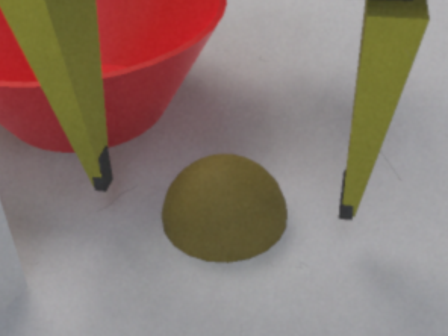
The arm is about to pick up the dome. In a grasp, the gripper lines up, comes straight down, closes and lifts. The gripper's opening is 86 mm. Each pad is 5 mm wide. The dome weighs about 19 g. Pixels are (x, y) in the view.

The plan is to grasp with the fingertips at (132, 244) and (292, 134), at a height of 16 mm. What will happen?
It slips out of the fingers as they lift.
